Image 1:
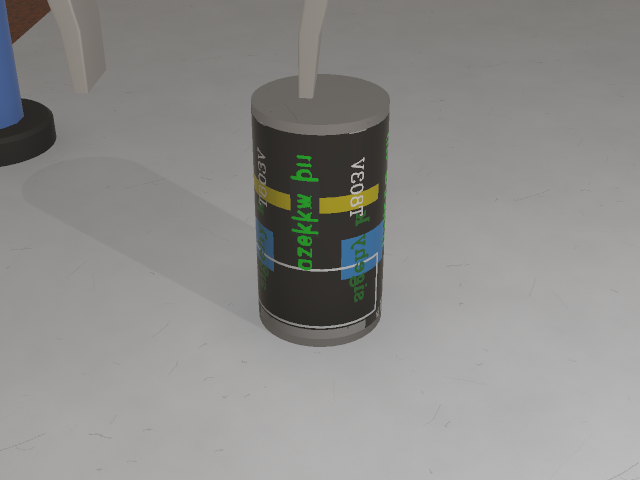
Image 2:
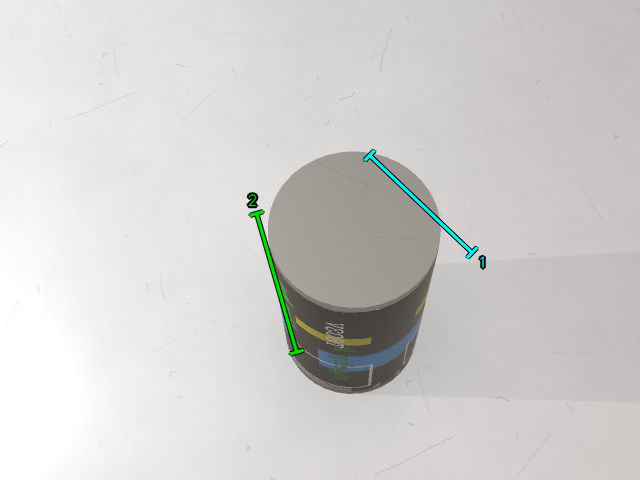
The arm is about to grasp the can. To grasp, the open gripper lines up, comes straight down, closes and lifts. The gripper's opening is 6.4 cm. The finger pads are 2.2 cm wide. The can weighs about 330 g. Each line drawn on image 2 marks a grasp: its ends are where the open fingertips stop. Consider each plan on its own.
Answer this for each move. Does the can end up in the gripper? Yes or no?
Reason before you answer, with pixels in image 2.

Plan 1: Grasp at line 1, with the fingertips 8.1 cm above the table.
Open fingertips: (369, 155) and (472, 252)
Way in: clear.
The fingers overlap it by 4.1 cm from their tips.
They meet a corner or a slope.
That's too steep for friction to hold.
Answer: No

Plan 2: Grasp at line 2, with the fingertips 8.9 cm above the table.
Open fingertips: (256, 213) and (296, 352)
Way in: clear.
The fingers overlap it by 3.3 cm from their tips.
They meet a corner or a slope.
That's too steep for friction to hold.
Answer: No
